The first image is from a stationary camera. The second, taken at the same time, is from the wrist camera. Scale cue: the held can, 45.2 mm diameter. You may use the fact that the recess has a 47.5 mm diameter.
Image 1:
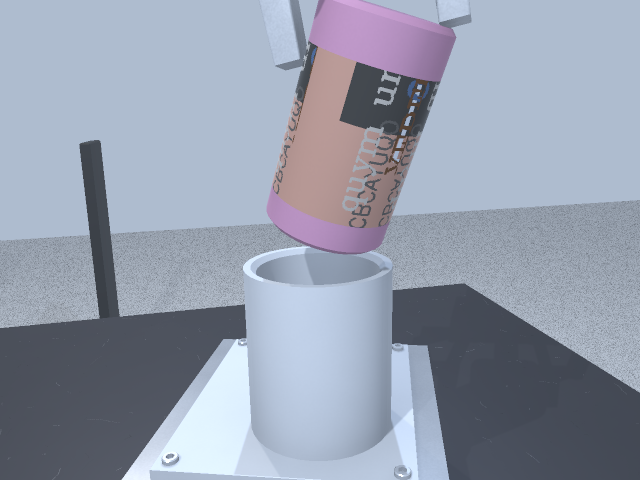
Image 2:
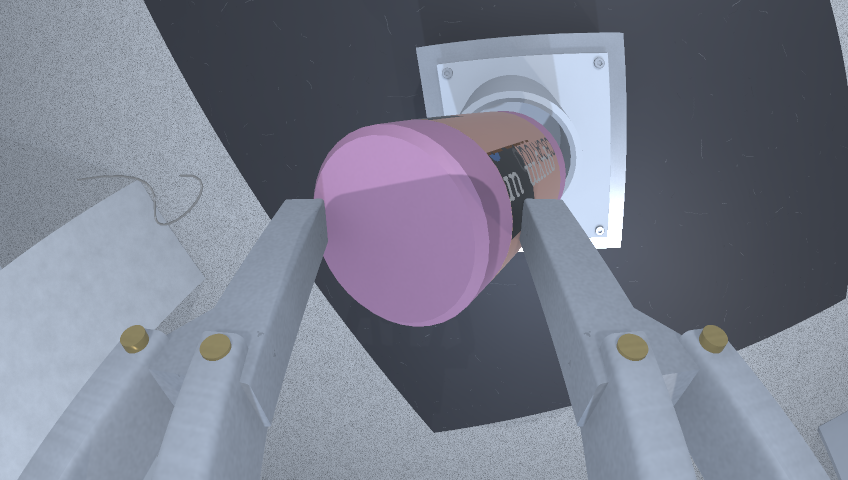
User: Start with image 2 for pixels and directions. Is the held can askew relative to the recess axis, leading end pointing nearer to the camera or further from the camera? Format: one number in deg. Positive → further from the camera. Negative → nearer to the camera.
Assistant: 9

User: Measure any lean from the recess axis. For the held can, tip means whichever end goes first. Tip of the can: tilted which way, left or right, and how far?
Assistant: 18° to the right

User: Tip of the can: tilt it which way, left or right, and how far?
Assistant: 18° to the left
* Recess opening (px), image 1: (317, 263)
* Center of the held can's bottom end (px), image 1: (323, 226)
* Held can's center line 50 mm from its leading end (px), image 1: (363, 96)
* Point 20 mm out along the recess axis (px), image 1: (316, 212)
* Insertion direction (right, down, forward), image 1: [0.02, 0.97, 0.22]
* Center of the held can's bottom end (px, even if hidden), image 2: (507, 171)
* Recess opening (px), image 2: (514, 160)
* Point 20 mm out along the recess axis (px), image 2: (514, 176)
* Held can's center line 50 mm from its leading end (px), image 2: (445, 202)
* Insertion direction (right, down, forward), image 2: [0.19, -0.48, 0.85]
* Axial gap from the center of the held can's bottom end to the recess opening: 15 mm
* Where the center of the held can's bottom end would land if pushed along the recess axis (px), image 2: (507, 159)
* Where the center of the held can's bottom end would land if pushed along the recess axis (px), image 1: (324, 264)

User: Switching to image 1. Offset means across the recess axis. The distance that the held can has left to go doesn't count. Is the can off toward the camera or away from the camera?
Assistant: toward the camera
